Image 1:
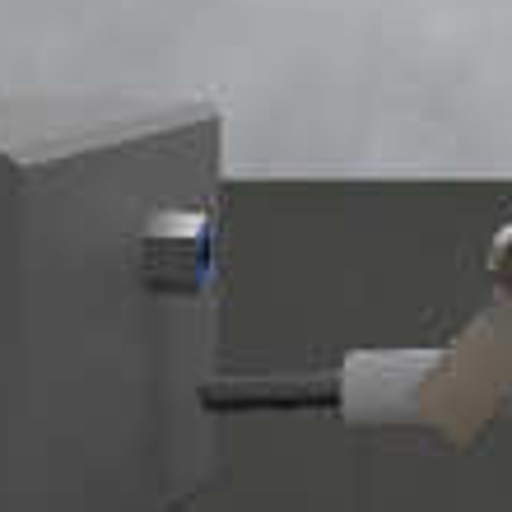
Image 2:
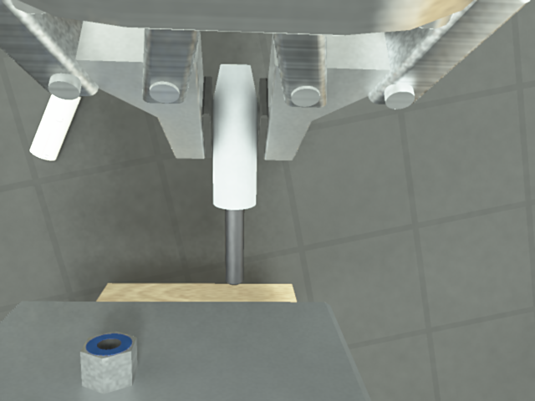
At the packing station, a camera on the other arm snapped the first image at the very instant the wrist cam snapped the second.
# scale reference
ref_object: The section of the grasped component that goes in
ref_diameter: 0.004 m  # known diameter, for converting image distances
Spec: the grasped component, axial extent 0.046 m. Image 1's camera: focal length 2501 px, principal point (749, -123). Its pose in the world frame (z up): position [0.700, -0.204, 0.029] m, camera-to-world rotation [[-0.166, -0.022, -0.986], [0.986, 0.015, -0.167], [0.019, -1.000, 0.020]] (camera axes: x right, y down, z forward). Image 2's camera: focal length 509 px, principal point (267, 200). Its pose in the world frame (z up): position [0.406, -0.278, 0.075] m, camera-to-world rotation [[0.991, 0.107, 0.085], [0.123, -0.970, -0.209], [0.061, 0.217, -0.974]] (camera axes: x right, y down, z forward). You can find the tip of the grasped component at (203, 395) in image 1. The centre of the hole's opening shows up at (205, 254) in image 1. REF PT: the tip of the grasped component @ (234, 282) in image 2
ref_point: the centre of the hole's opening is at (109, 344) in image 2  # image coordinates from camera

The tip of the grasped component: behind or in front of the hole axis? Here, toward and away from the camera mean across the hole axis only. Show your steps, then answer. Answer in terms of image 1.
Image 1: tip at (203, 395), hole at (205, 254)
Image 2: tip at (234, 282), hole at (109, 344)
Let g be the gap along the axis, d the offset away from image 1's camera, and s the offset downward in image 1
s ≈ 17.5 mm
In image 1 it looks 0.8 mm out along the axis: 0.96 g + 0.28 d - 0.01 s = 0.8
In image 2 it looks 26.3 mm across the axis (right is positive): -0.91 d + 0.4 s = 26.3
Solving: g = 7.2 mm, d = -21.2 mm
Final answer: In front
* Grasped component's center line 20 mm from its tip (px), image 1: (366, 388)
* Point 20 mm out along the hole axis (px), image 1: (355, 258)
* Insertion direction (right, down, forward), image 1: [-1.00, -0.02, 0.07]
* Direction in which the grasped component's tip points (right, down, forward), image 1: [-1.00, 0.06, 0.06]
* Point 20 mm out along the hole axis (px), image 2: (105, 243)
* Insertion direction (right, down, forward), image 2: [-0.03, 0.98, 0.22]
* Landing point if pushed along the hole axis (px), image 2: (233, 312)
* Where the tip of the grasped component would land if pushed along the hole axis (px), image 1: (146, 393)
